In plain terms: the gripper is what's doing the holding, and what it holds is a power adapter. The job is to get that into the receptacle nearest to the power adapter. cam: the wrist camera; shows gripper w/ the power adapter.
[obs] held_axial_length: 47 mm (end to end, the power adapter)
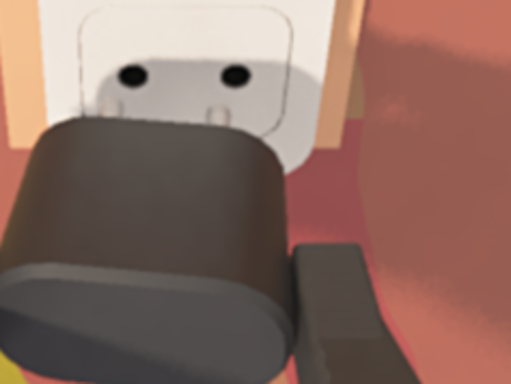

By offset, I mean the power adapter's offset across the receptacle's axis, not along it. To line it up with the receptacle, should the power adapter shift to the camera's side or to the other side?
the camera's side
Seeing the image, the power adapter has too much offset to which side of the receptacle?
The left
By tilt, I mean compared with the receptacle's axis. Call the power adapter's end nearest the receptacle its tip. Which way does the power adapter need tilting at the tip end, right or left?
Left
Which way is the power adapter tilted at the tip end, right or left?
Right
